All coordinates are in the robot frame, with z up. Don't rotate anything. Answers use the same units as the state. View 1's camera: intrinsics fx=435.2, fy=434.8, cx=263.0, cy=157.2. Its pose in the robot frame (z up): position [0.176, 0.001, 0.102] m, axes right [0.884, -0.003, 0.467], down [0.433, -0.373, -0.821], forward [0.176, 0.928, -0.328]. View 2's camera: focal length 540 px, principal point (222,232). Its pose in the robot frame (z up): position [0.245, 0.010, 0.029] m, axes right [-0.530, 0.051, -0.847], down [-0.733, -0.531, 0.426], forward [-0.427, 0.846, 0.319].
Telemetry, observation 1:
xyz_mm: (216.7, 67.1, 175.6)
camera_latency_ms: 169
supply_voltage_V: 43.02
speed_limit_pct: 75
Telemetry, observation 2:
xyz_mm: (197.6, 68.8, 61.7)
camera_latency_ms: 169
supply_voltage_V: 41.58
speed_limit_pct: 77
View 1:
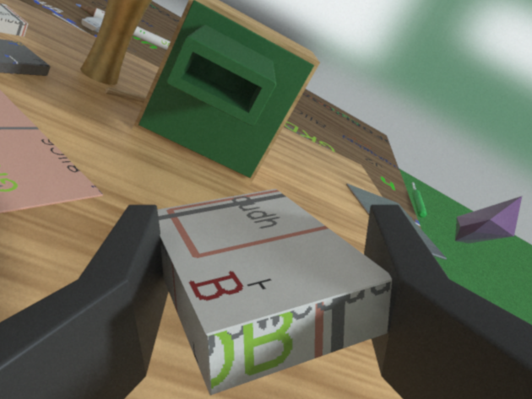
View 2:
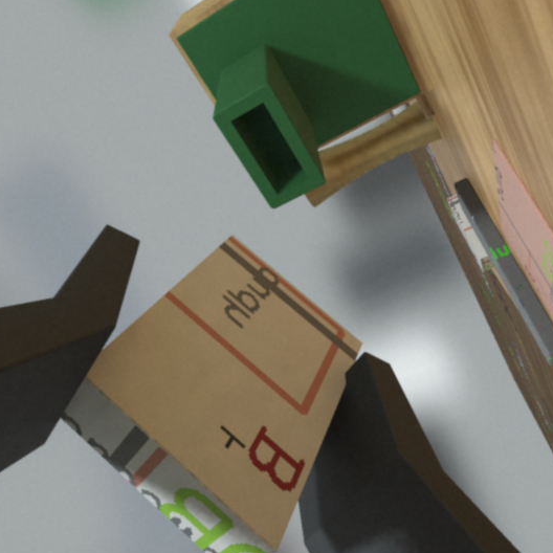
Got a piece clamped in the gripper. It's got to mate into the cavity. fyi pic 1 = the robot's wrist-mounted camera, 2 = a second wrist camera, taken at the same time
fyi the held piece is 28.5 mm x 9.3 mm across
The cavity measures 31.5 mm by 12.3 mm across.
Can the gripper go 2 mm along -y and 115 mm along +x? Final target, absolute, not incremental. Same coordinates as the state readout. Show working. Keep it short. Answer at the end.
Now at (197.6, 68.8, 61.7)
Move by (115.0, -2.0, 0.0)
x: 197.6 + 115.0 = 312.6
y: 68.8 - 2.0 = 66.8
z: 61.7 + 0.0 = 61.7
=> (312.6, 66.8, 61.7)

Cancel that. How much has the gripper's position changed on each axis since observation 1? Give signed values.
(-19.1, 1.7, -113.9)

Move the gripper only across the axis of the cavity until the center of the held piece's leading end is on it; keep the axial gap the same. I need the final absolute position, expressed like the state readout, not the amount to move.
(187.1, 68.8, 67.1)

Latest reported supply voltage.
41.58 V
